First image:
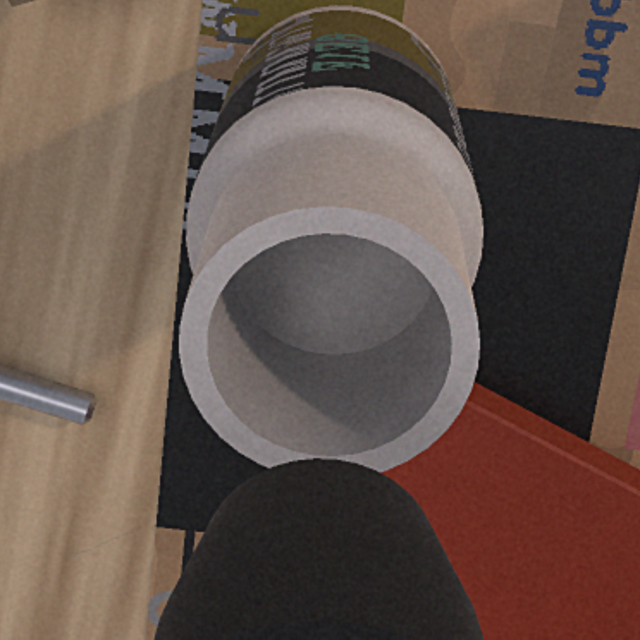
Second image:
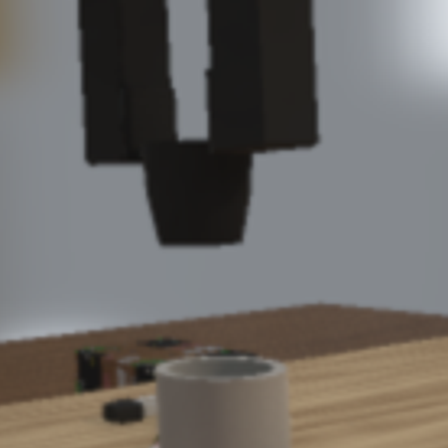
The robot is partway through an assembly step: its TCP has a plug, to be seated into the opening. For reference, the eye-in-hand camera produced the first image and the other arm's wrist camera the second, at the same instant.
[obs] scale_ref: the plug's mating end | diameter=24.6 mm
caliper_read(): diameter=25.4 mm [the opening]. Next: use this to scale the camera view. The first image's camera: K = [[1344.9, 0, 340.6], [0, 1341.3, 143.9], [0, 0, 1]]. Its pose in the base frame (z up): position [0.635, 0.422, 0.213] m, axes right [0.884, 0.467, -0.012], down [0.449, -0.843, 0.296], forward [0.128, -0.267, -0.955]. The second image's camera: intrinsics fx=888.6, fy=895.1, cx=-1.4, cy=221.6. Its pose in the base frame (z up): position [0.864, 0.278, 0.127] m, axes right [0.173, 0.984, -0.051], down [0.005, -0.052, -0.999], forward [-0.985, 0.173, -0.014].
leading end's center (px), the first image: (319, 561)
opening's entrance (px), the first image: (329, 347)
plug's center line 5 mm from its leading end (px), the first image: (319, 599)
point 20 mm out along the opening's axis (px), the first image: (324, 446)
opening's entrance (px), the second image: (220, 367)
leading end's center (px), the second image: (200, 243)
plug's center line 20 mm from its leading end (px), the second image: (196, 159)
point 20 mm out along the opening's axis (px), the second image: (216, 284)
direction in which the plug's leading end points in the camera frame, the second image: [0.05, 1.00, 0.04]
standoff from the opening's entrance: 30.2 mm
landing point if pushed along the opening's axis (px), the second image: (206, 370)
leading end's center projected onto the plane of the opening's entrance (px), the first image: (327, 390)
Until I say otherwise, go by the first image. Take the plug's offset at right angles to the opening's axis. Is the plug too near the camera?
No
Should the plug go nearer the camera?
Yes
